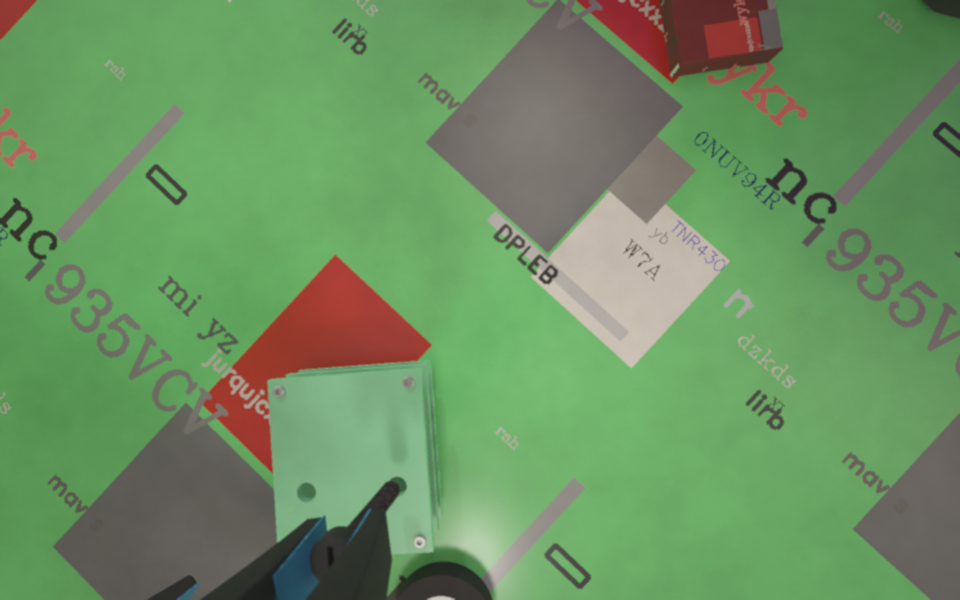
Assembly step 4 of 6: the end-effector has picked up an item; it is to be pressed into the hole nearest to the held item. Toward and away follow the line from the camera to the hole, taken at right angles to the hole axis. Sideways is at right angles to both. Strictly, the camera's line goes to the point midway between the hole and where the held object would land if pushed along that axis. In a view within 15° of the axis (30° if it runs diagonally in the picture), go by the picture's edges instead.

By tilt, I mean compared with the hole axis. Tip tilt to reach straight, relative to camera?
4° away from the camera.
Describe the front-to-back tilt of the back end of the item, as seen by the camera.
Leaning away from the camera
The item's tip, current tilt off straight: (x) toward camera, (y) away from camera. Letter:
x
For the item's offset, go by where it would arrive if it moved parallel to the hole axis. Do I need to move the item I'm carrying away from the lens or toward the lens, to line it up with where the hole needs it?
I need to move it away from the lens.
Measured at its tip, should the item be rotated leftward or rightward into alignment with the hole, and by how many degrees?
Leftward, 6°
